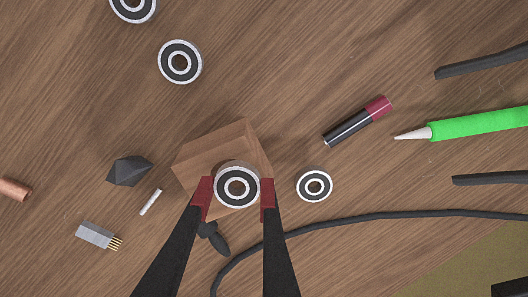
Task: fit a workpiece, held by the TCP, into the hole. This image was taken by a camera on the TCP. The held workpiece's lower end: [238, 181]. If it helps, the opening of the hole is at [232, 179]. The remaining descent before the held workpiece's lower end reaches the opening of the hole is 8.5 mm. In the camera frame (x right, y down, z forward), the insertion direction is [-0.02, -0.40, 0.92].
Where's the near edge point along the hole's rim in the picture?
[234, 159]
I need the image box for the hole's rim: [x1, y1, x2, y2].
[209, 159, 254, 198]
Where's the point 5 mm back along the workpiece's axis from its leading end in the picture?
[237, 185]
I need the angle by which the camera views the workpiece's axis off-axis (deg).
28 degrees
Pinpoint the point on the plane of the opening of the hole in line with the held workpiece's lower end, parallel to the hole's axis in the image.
[239, 173]
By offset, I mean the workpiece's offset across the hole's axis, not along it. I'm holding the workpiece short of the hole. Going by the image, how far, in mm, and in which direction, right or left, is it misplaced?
3.4 mm, right
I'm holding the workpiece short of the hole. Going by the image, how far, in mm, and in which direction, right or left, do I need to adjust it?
3.4 mm, left
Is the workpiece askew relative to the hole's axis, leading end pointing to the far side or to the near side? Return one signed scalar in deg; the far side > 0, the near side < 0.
2
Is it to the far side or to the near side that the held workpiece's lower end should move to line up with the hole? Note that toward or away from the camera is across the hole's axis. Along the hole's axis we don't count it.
far side
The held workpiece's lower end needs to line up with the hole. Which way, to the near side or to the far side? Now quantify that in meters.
far side, 0.0043 m
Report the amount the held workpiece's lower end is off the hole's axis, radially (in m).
0.0055 m
